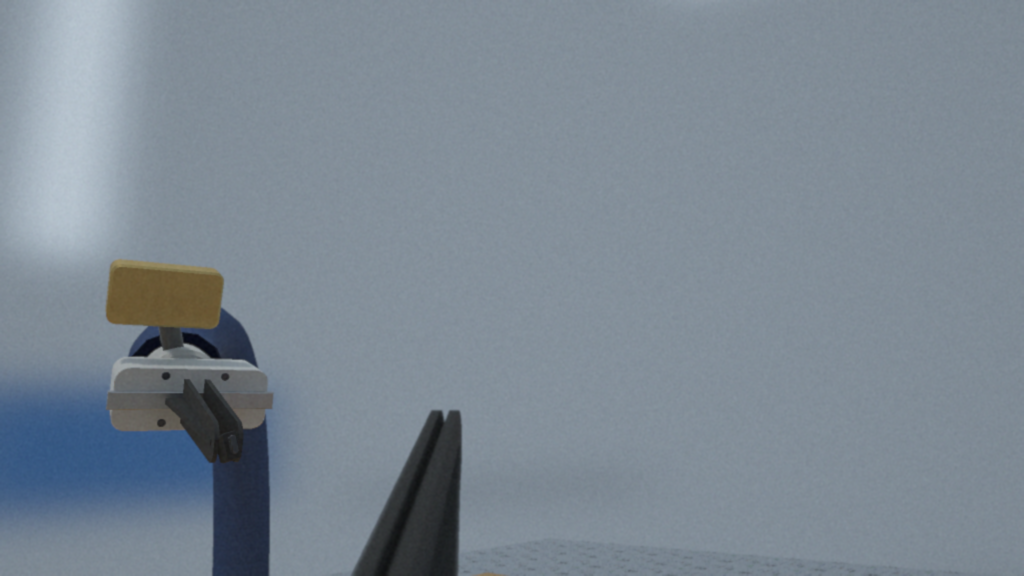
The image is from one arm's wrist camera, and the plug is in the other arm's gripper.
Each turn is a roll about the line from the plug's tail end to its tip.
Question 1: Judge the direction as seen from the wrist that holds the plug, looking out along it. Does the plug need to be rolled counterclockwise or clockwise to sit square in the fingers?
counterclockwise
